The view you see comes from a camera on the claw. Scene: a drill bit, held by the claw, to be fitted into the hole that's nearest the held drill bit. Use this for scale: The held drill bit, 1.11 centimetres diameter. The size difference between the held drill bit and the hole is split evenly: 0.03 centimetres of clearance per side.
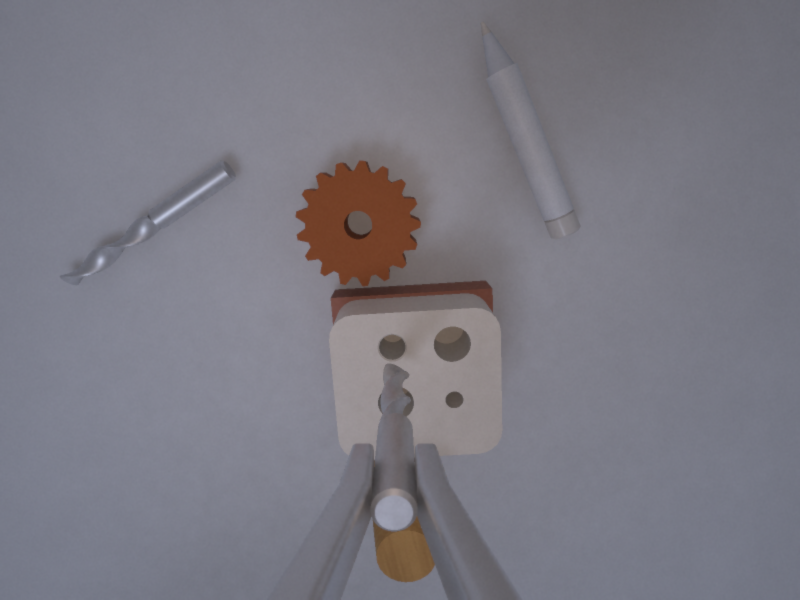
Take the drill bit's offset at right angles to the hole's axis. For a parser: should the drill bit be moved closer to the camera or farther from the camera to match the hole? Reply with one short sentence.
It should be moved closer to the camera.

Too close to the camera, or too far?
Too far.

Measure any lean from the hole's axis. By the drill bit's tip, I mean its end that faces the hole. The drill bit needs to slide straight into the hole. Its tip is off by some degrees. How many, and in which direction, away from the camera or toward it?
3 degrees, away from the camera.

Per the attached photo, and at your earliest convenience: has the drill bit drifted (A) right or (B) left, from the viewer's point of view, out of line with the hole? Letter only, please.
A

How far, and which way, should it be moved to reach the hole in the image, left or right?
1.8 mm left
